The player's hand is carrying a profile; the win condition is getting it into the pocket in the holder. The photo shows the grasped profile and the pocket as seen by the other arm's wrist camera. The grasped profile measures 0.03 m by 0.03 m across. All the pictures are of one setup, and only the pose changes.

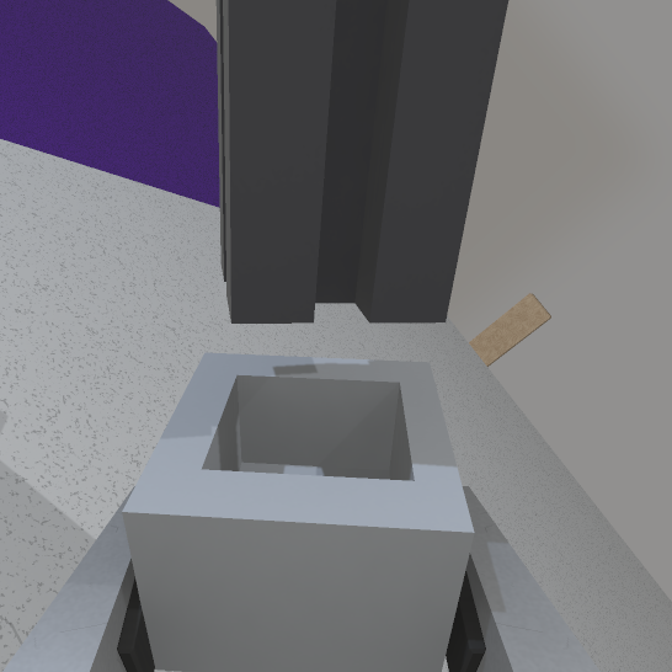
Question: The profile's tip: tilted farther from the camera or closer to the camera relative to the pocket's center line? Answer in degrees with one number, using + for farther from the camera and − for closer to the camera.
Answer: -1.5
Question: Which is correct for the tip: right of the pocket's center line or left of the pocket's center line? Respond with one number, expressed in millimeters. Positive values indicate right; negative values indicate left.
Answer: 1
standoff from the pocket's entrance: 19 mm

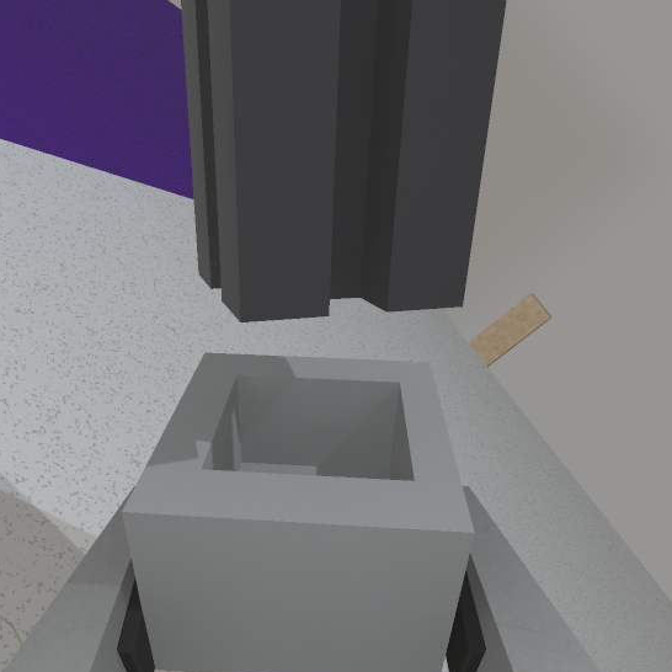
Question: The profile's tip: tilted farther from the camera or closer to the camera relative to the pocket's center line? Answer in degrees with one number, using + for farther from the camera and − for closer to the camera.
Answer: -6.2
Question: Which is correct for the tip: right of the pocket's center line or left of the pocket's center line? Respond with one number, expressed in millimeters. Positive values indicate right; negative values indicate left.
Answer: 0
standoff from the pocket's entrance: 21 mm

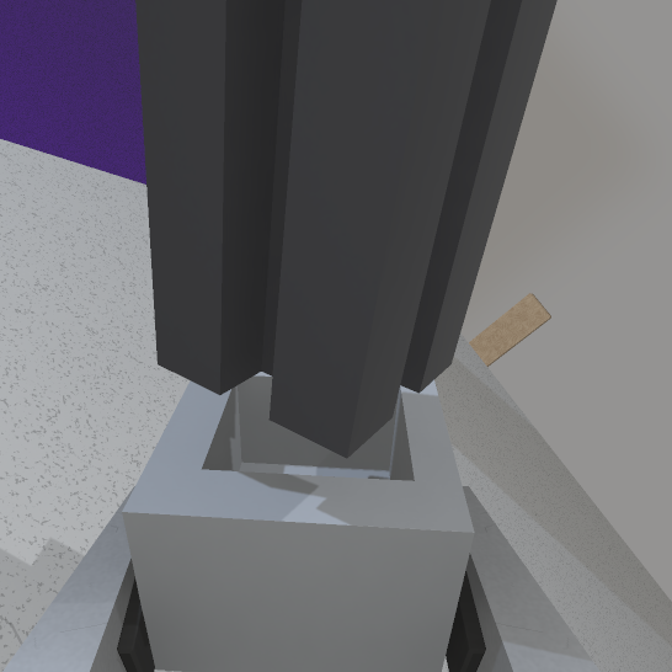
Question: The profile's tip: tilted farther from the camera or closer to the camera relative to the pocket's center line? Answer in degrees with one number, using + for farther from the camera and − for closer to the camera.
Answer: 3.7
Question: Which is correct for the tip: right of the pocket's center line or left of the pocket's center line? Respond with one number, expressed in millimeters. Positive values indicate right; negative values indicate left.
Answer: 0
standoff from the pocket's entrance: 13 mm

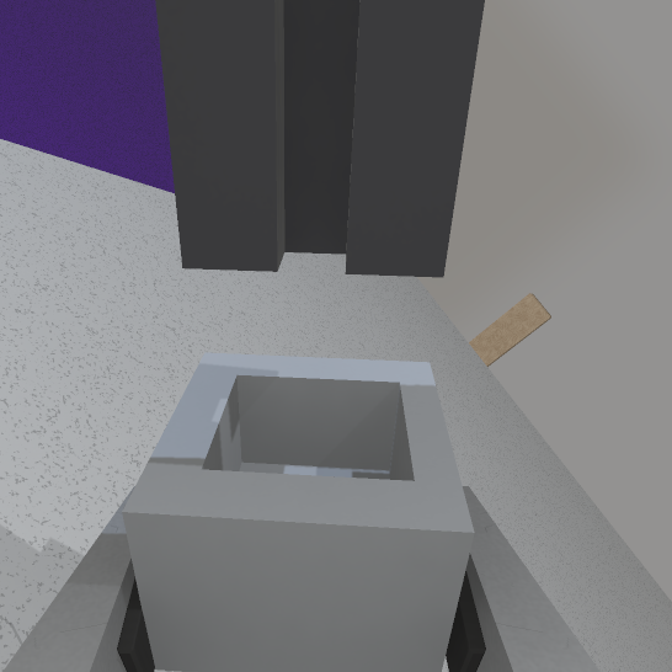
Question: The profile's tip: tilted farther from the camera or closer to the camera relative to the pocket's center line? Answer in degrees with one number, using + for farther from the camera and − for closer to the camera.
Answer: 0.0
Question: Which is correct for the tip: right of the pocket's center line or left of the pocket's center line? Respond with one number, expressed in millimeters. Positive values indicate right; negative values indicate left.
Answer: 0
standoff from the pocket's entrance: 29 mm

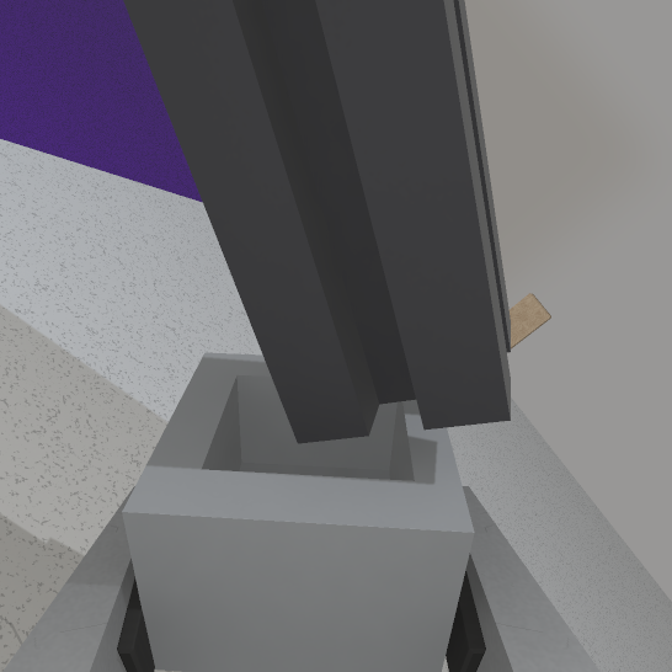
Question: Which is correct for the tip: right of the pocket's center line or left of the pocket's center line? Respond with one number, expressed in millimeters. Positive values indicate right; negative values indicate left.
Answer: 15
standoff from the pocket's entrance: 7 mm

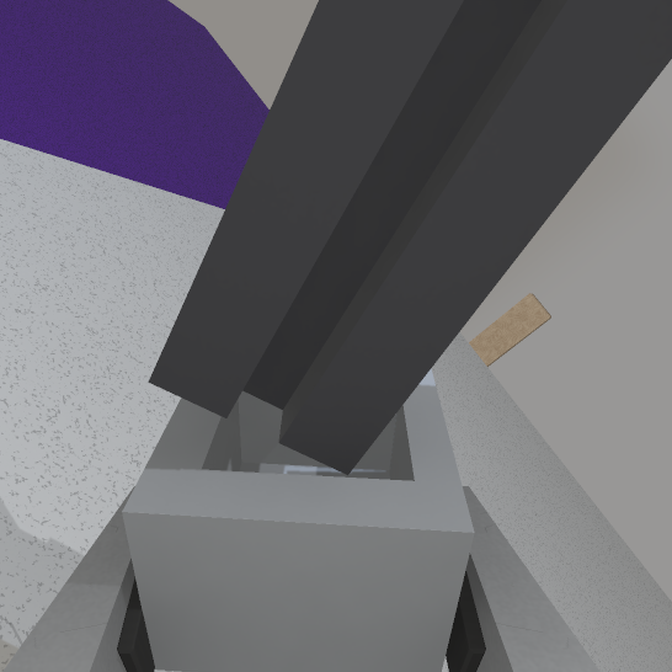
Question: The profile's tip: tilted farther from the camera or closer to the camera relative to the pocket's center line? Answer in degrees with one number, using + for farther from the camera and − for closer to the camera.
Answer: 4.2
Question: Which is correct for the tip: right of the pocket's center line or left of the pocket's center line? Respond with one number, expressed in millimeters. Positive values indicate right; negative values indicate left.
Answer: -8
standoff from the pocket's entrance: 8 mm
